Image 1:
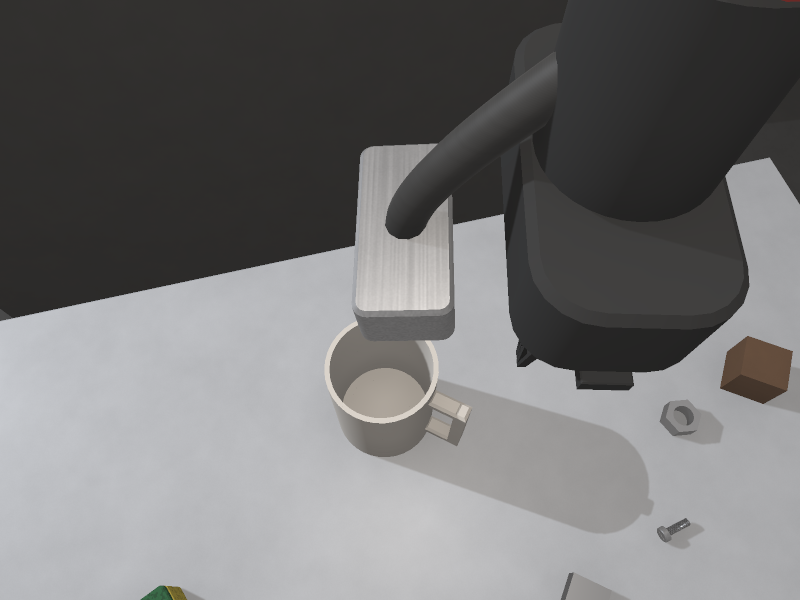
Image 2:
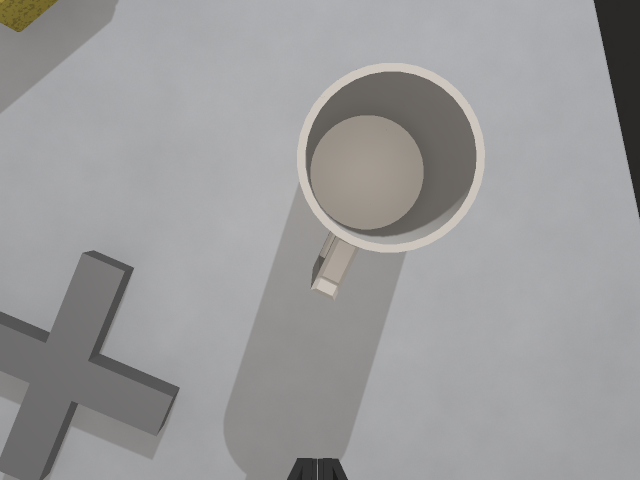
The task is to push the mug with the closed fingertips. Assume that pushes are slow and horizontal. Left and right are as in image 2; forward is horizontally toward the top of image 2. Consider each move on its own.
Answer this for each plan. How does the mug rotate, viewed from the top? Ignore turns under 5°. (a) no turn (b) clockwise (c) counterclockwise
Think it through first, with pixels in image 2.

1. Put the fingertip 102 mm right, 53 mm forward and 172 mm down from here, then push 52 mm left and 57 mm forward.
Center of mass: (369, 179)
Path: (496, 210) to (406, 109)
Looking along the push, its line passes 43 mm right of the center of mass.
Pushing on the right turns it counterclockwise.
Answer: c

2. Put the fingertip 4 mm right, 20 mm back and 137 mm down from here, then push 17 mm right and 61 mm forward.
Center of mass: (369, 179)
Path: (326, 353) to (359, 235)
Looking along the push, its line passes 1 mm right of the center of mass.
That leaves almost no lever to turn it.
Answer: a

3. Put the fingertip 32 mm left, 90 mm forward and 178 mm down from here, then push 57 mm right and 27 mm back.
Center of mass: (369, 179)
Path: (264, 146) to (361, 192)
Looking along the push, its line passes 8 mm right of the center of mass.
Pushing on the right turns it counterclockwise.
Answer: c

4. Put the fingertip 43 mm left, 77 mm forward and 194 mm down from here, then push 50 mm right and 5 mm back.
Center of mass: (369, 179)
Path: (249, 170) to (329, 178)
The line of the push goes through the center of mass.
That leaves almost no lever to turn it.
Answer: a

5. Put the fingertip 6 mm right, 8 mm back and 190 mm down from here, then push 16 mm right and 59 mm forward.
Center of mass: (369, 179)
Path: (328, 308) to (354, 213)
The line of the push goes through the center of mass.
That leaves almost no lever to turn it.
Answer: a
